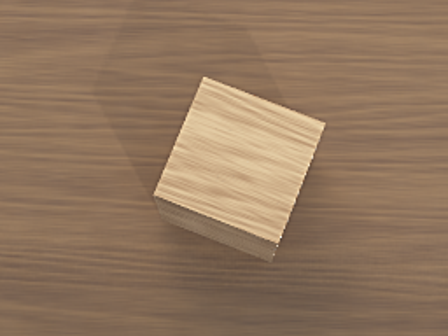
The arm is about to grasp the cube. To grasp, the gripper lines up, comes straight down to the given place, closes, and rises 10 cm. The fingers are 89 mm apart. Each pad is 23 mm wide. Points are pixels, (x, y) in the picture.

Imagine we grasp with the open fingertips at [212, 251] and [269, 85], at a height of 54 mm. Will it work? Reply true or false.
true
